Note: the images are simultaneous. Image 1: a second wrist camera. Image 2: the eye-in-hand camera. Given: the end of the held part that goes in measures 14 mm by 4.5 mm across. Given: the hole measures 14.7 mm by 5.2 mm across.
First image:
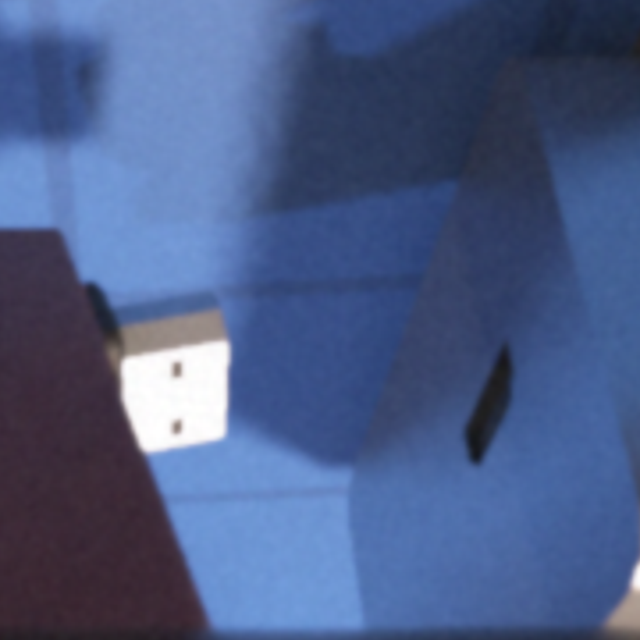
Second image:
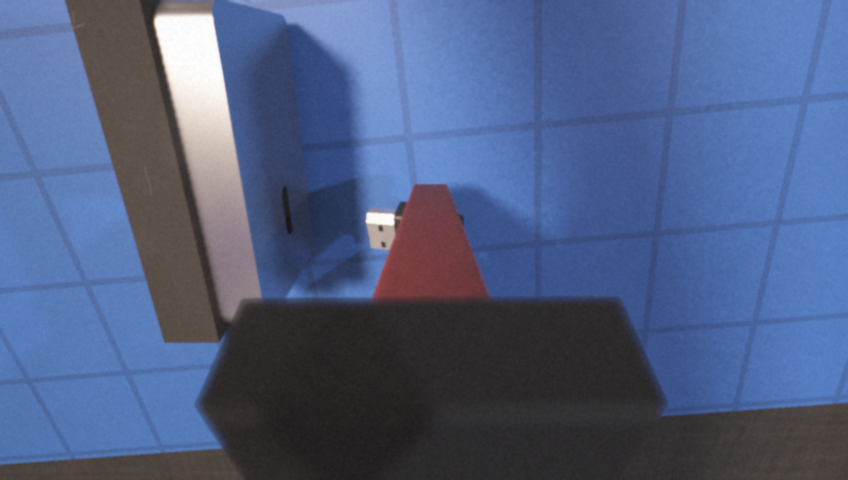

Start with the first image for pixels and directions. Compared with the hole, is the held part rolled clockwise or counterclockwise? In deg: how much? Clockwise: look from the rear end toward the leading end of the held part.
Counterclockwise, 16.9°
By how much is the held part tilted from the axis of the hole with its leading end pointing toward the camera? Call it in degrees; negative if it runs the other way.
-6.8
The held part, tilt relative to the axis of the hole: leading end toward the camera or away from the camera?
Away
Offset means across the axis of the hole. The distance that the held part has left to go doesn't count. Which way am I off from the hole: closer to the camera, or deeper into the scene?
Closer to the camera.
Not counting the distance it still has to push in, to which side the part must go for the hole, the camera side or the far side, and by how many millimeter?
To the far side, 5 mm.
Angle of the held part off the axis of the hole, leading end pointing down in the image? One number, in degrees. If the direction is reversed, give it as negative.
-9.9
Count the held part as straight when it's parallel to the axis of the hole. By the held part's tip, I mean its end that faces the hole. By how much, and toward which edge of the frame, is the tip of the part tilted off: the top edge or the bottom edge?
9.9° toward the top edge
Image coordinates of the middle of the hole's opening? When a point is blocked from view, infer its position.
(489, 411)
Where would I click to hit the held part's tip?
(218, 373)
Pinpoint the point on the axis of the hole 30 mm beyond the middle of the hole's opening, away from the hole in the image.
(143, 412)
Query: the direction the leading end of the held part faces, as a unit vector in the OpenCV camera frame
[0.98, -0.18, 0.12]
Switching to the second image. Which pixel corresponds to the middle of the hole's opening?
(287, 211)
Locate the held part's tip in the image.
(370, 230)
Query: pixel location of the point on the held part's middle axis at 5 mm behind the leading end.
(386, 232)
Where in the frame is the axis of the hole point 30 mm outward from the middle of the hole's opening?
(388, 210)
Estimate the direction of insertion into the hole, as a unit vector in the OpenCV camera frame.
[-1.00, 0.00, 0.00]
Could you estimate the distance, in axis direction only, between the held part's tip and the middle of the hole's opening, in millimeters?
24 mm
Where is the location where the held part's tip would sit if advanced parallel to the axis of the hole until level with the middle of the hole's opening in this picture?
(289, 231)
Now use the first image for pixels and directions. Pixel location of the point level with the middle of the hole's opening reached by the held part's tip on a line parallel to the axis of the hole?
(509, 372)
